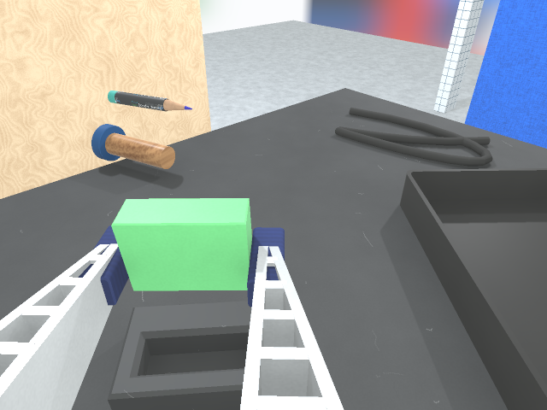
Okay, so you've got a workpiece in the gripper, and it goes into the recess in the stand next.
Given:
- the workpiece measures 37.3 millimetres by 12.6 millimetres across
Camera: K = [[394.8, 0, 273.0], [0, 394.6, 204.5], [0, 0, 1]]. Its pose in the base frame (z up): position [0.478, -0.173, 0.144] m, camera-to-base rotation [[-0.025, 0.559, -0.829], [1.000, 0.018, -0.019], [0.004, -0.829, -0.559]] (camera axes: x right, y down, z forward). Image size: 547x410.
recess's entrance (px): [195, 349]
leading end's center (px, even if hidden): [196, 276]
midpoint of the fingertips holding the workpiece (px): [197, 238]
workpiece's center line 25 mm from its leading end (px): [183, 216]
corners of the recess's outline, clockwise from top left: [144, 335], [248, 329], [249, 364], [136, 372]
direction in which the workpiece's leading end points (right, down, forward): [0.03, 0.81, 0.59]

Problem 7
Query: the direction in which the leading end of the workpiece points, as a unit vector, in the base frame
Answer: [-0.04, 0.03, -1.00]

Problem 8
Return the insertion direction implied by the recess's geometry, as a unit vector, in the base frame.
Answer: [0.00, 0.00, -1.00]

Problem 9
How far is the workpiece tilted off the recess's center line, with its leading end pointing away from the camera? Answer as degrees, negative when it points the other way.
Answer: 2

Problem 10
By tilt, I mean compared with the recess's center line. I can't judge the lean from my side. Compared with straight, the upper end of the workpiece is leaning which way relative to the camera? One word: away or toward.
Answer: toward

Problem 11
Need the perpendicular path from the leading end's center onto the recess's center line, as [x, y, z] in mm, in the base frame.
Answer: [0.2, -4.4, 0.0]

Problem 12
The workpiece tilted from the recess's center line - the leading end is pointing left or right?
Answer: right

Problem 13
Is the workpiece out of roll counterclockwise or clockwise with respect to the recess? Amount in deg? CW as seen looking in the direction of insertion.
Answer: clockwise, 6 deg

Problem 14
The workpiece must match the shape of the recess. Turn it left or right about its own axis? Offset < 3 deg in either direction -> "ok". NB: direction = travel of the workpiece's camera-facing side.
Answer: right

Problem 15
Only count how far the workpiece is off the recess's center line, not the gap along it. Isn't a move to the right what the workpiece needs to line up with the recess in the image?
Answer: No

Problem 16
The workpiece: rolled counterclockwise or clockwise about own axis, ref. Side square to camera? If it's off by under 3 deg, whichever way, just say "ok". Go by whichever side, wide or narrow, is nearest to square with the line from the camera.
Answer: clockwise
